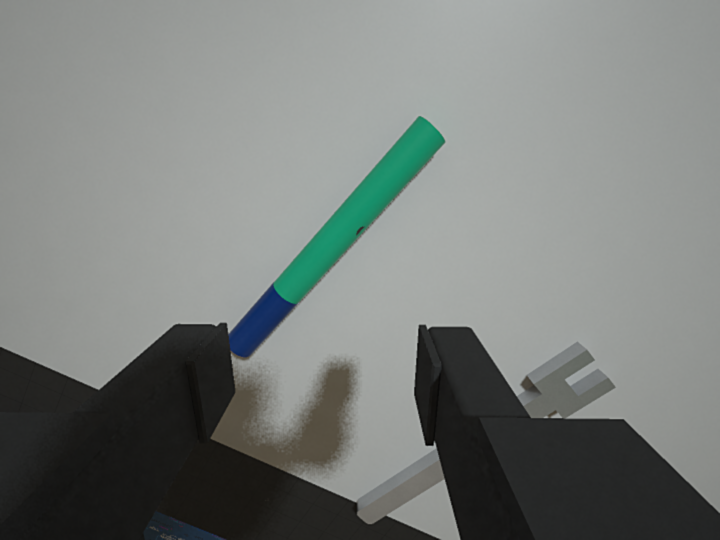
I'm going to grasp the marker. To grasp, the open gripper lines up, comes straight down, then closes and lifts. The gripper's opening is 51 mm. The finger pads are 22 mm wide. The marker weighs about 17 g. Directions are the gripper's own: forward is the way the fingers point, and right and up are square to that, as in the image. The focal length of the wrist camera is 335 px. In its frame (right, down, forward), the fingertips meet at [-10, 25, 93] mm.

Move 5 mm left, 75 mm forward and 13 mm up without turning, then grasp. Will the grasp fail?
No.

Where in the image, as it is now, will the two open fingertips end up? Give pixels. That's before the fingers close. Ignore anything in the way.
[276, 247] and [382, 248]

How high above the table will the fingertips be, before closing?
6 mm

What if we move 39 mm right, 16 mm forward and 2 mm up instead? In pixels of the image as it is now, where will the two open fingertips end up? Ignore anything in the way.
[372, 326] and [531, 327]

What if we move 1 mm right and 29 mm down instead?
[245, 440] and [413, 441]

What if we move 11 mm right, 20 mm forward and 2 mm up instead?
[287, 320] and [440, 321]
